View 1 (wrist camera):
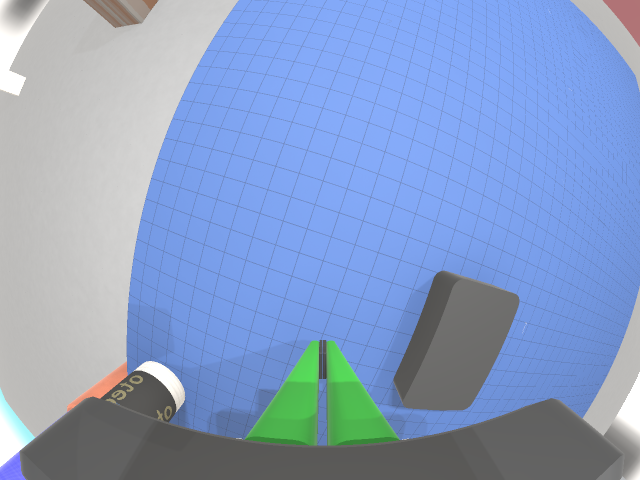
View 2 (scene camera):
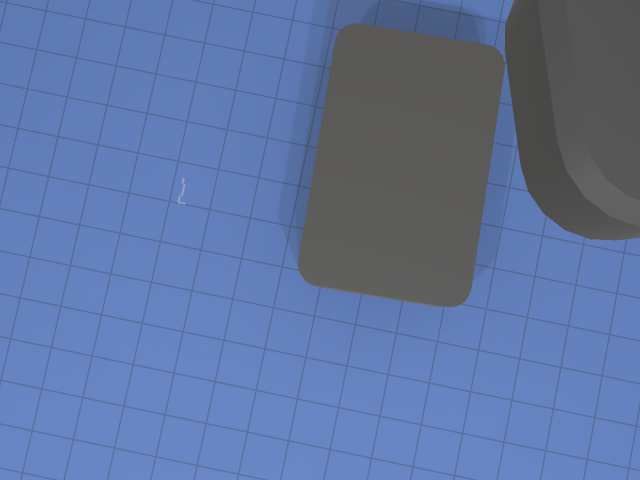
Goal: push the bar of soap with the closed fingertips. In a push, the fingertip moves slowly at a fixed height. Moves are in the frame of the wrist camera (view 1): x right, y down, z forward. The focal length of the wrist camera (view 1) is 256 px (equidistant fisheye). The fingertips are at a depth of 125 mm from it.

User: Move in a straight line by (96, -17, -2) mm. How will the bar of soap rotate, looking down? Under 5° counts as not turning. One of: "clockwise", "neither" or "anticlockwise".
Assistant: clockwise

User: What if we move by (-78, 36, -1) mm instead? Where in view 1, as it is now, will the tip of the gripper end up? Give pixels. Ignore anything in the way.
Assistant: (194, 395)

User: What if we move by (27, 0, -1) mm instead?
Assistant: (374, 351)

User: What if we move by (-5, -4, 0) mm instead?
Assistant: (312, 346)
